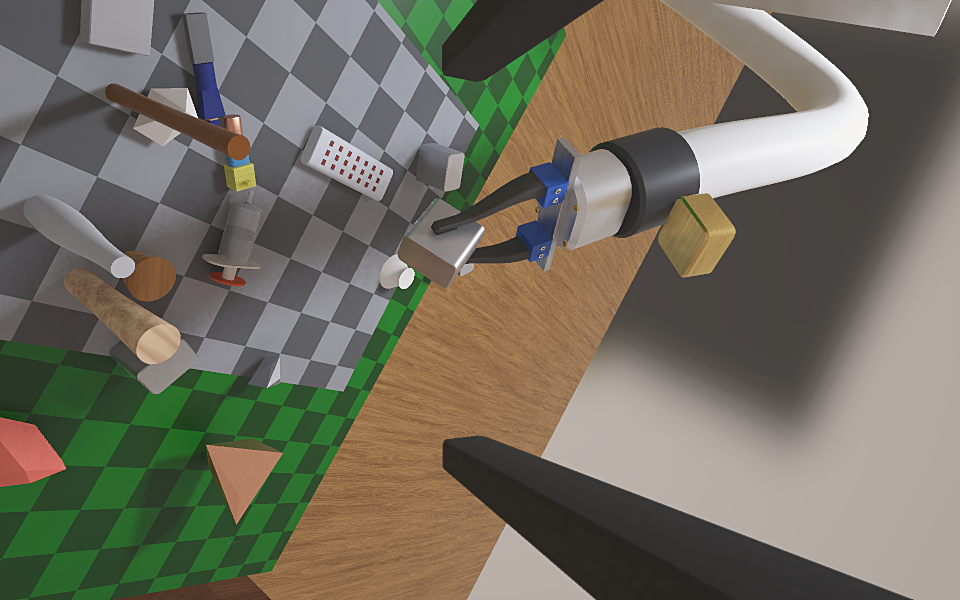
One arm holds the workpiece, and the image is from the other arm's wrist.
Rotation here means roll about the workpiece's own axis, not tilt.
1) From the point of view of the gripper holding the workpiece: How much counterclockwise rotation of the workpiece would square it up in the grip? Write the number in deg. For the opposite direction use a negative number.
-14
